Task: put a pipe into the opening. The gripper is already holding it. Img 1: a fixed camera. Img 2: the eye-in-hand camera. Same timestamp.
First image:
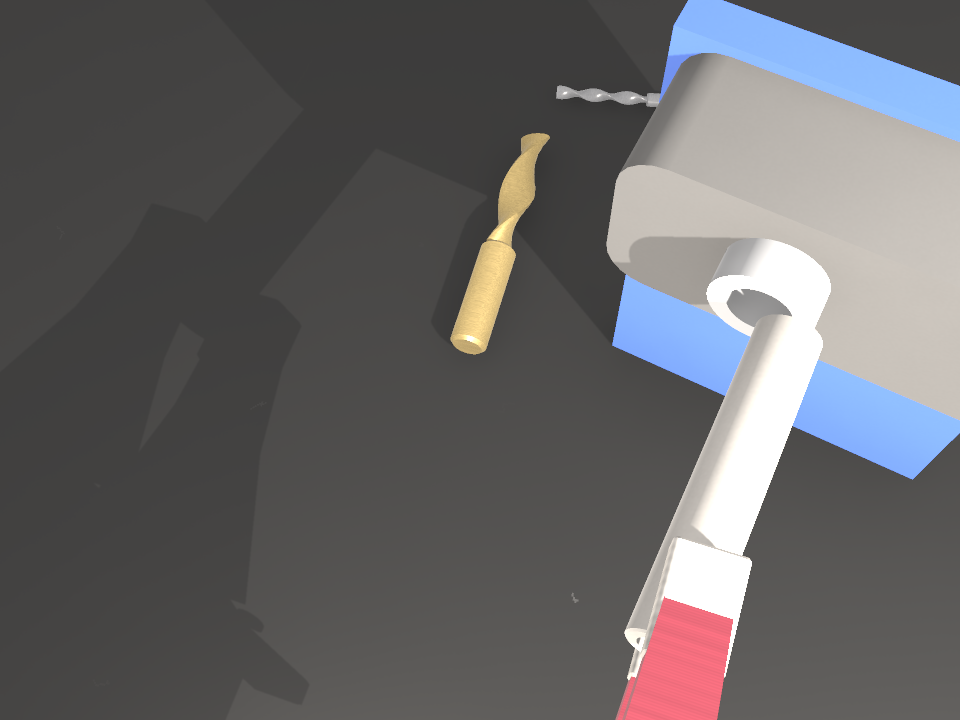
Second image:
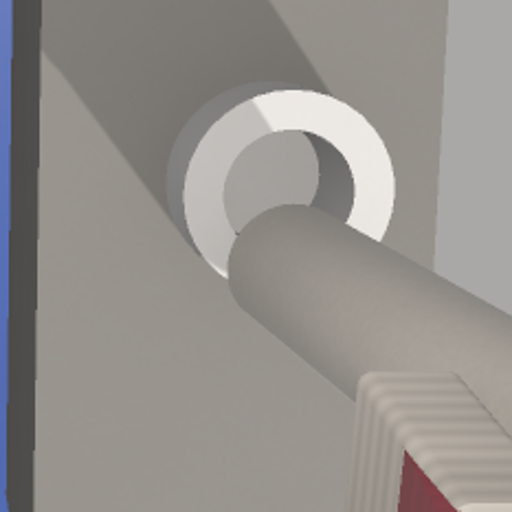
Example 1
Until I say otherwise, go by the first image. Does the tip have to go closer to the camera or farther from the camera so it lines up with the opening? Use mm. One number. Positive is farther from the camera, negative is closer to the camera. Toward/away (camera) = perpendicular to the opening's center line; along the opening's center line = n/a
-0.3
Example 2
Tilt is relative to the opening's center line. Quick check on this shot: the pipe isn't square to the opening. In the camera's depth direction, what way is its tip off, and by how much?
Away from the camera, 4.3°
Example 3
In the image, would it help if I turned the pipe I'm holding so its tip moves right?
Yes
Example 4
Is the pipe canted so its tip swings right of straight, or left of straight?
Left
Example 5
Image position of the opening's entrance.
(759, 310)
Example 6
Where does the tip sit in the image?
(788, 336)
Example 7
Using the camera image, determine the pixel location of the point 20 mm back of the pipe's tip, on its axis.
(757, 413)
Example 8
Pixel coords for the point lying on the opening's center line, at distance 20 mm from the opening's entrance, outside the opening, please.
(723, 387)
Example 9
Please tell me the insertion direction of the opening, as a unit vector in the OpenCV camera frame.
[0.46, -0.80, 0.37]
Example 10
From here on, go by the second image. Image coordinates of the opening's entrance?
(288, 194)
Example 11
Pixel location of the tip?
(290, 266)
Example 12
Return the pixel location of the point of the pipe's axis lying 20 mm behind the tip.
(360, 314)
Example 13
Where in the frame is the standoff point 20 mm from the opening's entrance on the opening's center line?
(343, 227)
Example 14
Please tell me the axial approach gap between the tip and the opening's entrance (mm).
2.8
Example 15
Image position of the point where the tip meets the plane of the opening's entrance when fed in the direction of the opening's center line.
(283, 261)
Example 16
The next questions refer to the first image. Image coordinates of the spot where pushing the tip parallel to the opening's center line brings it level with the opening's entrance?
(793, 325)
